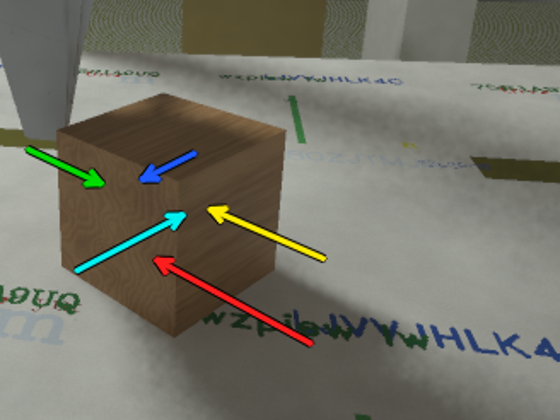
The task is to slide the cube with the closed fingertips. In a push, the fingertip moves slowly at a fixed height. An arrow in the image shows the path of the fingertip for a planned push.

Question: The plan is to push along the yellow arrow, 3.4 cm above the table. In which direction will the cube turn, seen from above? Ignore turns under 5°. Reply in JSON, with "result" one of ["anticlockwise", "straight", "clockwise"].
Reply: {"result": "straight"}
